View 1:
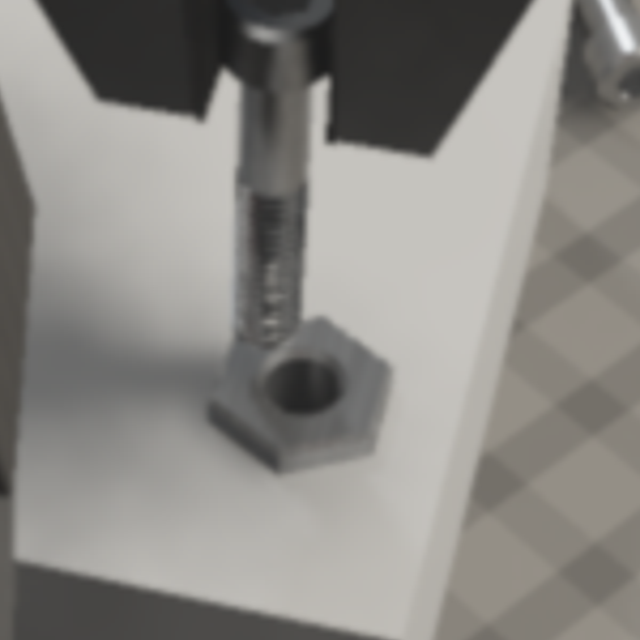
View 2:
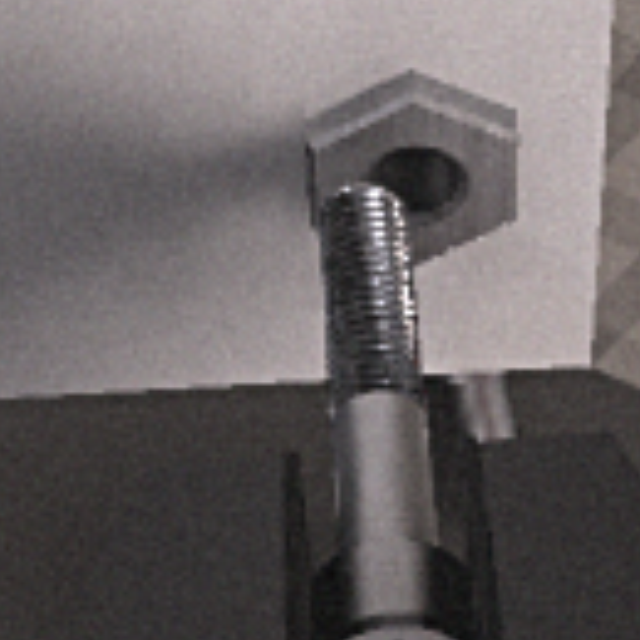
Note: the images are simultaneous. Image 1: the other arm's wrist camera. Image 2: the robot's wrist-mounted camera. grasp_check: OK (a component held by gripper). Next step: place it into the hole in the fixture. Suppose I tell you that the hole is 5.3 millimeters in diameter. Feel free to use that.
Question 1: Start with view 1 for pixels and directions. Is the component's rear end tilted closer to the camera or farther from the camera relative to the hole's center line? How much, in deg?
0°

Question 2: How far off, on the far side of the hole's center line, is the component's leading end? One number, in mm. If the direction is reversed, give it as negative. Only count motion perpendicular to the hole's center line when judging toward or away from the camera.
1.9
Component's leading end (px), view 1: (265, 325)
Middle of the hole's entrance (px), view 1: (302, 381)
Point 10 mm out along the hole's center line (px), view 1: (308, 282)
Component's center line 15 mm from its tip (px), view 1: (272, 171)
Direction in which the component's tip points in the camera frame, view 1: [-0.06, 0.73, 0.68]
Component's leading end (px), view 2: (362, 215)
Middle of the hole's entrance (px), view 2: (413, 187)
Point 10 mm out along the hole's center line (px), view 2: (426, 315)
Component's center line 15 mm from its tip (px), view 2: (378, 421)
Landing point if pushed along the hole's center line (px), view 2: (358, 173)
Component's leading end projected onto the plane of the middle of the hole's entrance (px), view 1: (264, 358)
